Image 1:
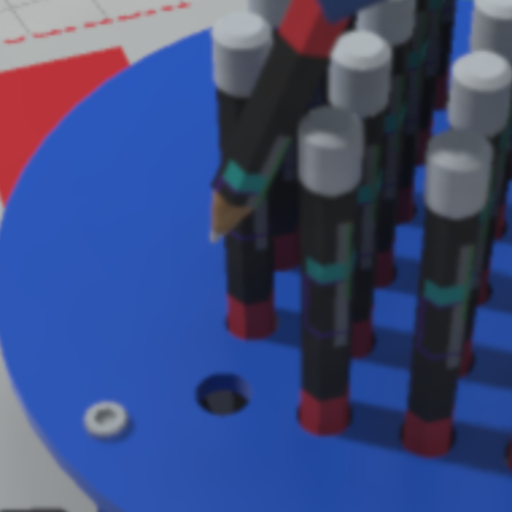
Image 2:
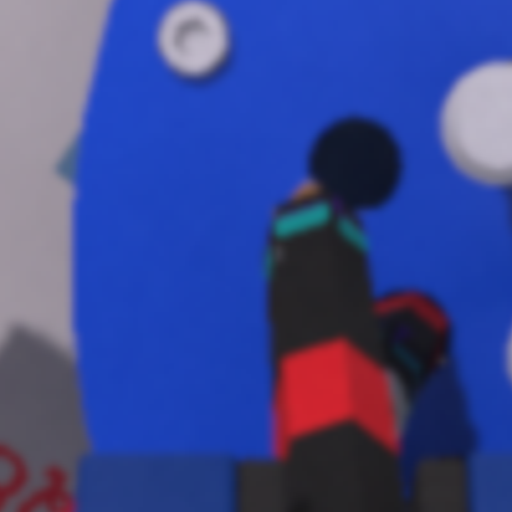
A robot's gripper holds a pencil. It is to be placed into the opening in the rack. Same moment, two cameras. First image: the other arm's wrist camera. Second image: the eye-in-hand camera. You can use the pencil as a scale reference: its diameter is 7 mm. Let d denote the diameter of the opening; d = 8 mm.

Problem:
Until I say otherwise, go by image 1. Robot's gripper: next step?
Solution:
Tilt the pencil's tail end 20° left and 4° farther from the camera, pivoting on its leading end. Then guide it straight in.
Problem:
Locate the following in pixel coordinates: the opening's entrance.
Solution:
(223, 393)
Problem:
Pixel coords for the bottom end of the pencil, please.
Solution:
(213, 241)
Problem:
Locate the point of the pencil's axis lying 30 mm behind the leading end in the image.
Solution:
(298, 56)
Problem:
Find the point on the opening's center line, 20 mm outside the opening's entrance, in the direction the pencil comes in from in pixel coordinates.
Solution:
(217, 292)
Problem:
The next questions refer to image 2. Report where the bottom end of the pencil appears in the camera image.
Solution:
(307, 185)
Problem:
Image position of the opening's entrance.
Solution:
(355, 166)
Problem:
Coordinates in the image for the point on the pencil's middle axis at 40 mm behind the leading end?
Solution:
(335, 451)
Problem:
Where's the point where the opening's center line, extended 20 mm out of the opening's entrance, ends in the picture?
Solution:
(327, 177)
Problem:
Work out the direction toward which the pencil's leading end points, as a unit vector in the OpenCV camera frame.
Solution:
[0.00, -0.58, 0.82]
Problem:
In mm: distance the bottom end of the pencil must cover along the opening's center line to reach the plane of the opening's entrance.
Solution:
29.2 mm
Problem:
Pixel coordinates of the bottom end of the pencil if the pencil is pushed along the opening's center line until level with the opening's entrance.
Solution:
(351, 168)
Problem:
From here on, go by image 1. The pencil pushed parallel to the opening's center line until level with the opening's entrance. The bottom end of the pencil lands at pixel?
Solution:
(223, 395)
